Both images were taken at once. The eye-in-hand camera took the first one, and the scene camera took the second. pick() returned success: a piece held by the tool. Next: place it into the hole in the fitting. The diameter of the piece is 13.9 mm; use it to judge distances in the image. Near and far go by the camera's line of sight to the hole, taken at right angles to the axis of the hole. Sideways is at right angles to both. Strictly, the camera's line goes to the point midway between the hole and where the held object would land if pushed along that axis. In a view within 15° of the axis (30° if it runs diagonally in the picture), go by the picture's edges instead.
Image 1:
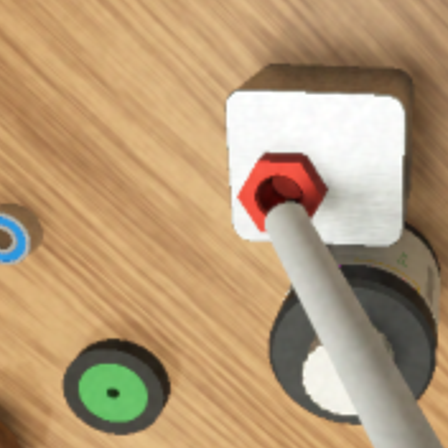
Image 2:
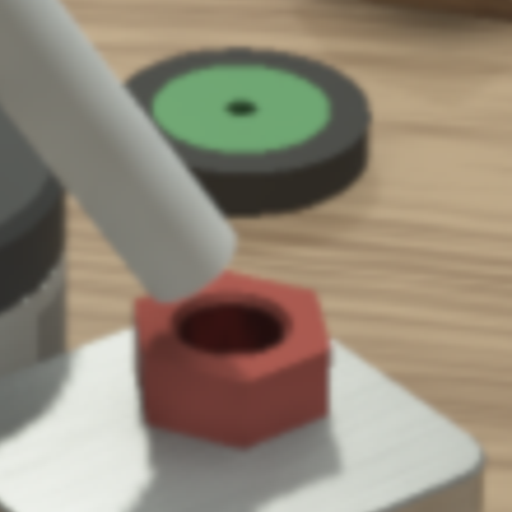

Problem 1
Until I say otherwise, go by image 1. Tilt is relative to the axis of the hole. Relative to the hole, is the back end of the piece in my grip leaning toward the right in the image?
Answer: Yes
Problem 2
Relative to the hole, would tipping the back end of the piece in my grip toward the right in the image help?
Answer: No
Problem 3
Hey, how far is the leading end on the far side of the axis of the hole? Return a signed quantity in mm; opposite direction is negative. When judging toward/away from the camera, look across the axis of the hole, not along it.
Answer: +1.6
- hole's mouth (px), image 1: [279, 198]
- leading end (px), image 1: [285, 220]
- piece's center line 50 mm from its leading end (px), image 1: [342, 324]
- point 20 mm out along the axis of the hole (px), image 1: [264, 221]
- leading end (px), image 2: [190, 263]
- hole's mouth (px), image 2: [231, 323]
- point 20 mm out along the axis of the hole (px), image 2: [233, 193]
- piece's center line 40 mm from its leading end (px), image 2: [26, 49]
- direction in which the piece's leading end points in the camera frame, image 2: [0.54, 0.69, 0.47]
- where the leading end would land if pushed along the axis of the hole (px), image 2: [189, 319]
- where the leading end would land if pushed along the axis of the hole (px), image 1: [291, 210]
